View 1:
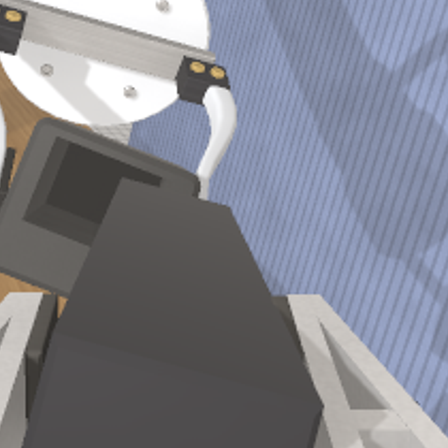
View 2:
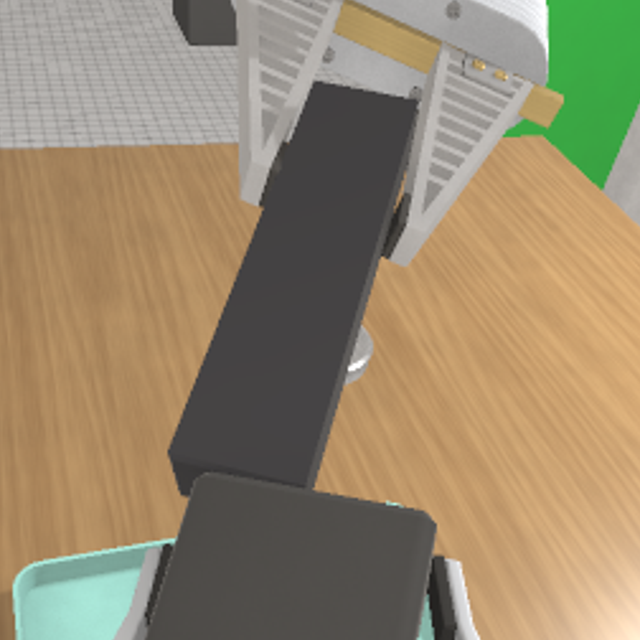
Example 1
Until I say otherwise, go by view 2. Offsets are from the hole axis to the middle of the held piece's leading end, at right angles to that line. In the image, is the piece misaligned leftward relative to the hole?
Yes
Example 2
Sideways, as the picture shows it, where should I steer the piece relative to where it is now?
Further right
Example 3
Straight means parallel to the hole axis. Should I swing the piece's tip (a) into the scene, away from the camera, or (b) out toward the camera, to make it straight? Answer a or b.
a
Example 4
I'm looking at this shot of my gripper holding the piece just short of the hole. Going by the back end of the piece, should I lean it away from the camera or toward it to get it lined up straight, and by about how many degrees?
Toward the camera, 5°
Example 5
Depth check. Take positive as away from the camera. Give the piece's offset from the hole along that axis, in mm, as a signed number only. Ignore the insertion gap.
+4.0
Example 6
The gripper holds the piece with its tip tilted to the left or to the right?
The tip is tilted to the left.
